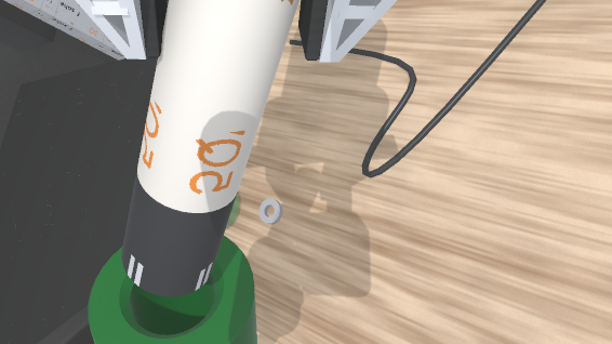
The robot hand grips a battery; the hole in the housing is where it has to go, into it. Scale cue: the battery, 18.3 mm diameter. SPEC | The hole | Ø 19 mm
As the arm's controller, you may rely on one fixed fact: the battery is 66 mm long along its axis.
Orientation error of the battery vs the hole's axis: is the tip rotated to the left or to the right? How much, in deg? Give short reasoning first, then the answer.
Tip at (168, 256)
50 mm back along its center line: (226, 28)
If it were straight, that would be at (126, 22)
The difference has a component of 95.9 px to the right
At about 6.72 px/mm, that's 95.9 / 6.72 = 14.3 mm
Its tail end leans asin(14.3 / 50) = 17° that way, so its tip points to the left
Answer: 17° left
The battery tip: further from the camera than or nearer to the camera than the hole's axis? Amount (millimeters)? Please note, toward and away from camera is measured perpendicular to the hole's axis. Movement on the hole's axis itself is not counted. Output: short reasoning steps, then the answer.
Tip at (168, 256), hole at (172, 287)
Gap along the axis ≈ 13.2 mm
Pushed straight in, it lands at (175, 299)
Its miss has a component of 12.5 px nearer to the camera
Scale that way ≈ 4.06 px/mm
Offset = 12.5 / 4.06 = 3.1 mm
Answer: 3.1 mm nearer
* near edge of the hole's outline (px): (179, 327)
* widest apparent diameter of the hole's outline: 90 px
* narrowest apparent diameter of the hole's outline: 74 px
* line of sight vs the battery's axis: 40°
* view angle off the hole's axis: 38°
